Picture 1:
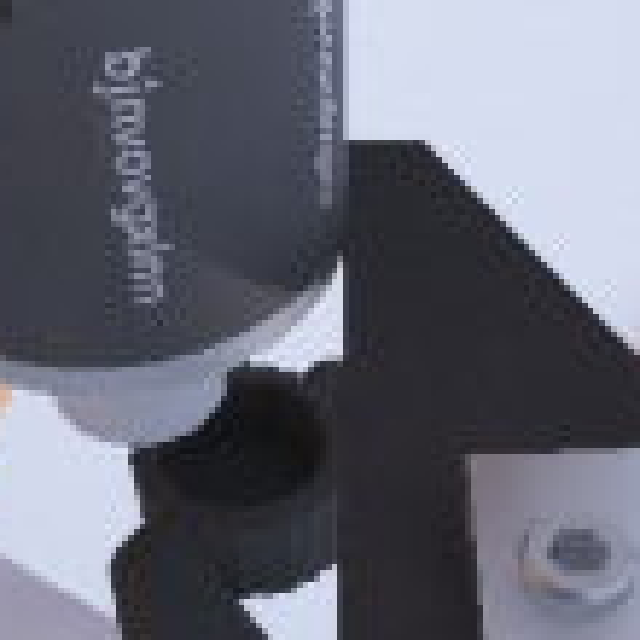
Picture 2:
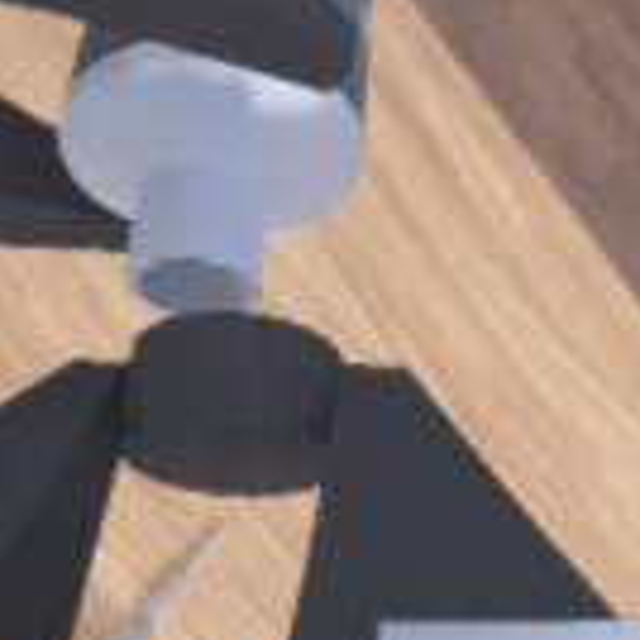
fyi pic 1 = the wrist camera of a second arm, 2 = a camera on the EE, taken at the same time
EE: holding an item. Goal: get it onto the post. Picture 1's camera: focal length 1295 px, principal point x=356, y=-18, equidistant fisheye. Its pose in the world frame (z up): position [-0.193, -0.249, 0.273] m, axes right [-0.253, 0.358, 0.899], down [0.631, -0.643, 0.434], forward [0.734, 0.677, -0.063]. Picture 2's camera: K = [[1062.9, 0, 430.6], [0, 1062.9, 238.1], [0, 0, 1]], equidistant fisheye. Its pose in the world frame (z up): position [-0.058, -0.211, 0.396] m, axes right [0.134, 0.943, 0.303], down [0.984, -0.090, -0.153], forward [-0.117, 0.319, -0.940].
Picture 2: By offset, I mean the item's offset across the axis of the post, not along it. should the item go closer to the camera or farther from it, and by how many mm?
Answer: farther from the camera, 7.6 mm
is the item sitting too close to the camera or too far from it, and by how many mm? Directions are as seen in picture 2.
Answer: too close to the camera, 7.6 mm
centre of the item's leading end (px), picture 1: x=241, y=442
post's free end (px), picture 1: x=139, y=383
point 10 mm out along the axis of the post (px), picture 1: x=149, y=448
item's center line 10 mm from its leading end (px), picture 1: x=248, y=498
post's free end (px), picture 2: x=191, y=290
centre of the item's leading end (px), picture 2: x=237, y=359
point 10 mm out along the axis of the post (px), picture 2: x=183, y=363
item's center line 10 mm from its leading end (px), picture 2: x=231, y=441
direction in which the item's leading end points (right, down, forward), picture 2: [-0.02, -0.85, 0.53]
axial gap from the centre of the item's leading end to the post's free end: 12.1 mm
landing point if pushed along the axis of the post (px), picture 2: x=246, y=267
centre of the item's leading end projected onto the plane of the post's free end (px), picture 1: x=234, y=364
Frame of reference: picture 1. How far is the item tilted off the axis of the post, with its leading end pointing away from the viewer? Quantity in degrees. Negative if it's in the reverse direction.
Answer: -0.1
